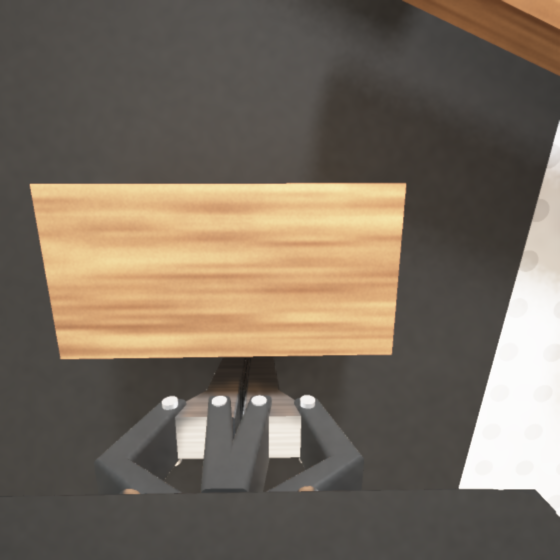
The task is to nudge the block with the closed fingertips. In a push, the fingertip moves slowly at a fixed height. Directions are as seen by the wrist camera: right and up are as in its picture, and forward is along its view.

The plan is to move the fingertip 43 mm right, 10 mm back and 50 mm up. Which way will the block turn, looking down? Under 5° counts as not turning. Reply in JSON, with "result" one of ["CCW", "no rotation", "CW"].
{"result": "CCW"}

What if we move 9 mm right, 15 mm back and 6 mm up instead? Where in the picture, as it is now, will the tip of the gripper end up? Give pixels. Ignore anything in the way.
(268, 369)
